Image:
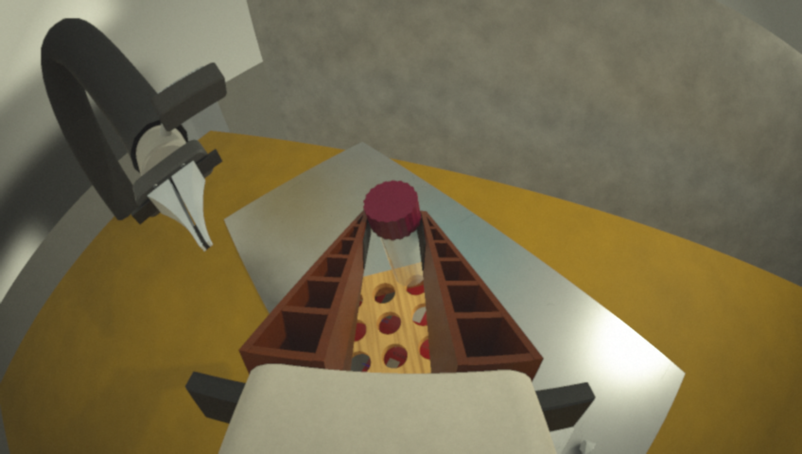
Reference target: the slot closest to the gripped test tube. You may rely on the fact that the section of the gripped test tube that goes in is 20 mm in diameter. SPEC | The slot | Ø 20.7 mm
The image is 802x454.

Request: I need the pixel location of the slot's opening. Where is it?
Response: [423, 314]

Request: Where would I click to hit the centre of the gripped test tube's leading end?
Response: [410, 272]

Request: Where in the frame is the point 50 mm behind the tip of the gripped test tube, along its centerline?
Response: [397, 225]

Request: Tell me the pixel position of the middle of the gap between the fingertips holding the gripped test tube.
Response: [394, 221]

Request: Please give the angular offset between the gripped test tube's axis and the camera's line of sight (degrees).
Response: 28.8°

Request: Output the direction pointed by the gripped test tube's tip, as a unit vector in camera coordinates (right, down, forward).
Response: [0.15, 0.59, 0.79]

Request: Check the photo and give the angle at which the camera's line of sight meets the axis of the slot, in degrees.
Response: 26.2°

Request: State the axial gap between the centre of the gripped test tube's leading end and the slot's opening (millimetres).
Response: 65.7 mm

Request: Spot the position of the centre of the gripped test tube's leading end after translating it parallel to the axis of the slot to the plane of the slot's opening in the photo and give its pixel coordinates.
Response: [423, 316]

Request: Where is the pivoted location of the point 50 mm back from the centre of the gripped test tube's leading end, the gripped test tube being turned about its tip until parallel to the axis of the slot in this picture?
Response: [393, 219]

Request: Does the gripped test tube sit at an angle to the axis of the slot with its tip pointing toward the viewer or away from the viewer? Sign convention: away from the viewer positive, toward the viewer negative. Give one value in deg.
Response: 5.6

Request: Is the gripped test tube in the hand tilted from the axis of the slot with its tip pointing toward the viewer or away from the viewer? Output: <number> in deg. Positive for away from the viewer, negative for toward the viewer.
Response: 5.6

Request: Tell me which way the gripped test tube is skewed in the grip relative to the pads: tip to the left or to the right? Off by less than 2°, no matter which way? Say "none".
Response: right
